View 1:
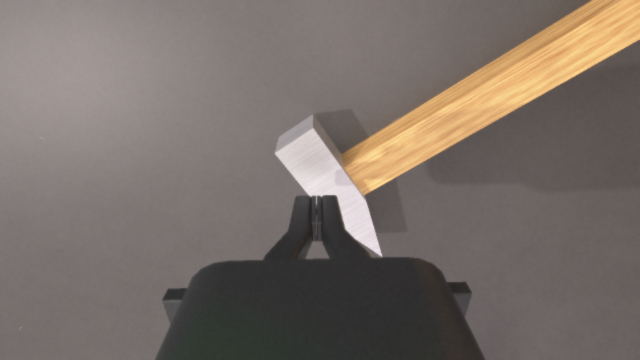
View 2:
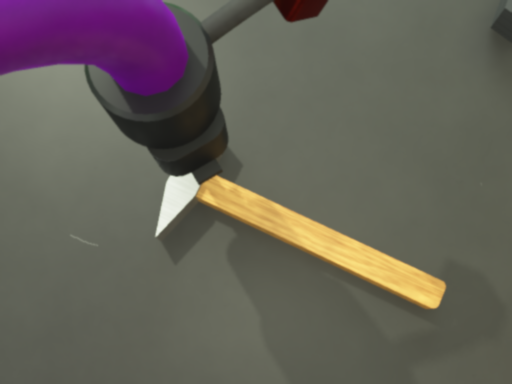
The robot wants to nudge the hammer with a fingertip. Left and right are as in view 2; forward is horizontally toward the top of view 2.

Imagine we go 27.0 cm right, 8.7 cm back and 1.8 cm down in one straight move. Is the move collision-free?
Yes
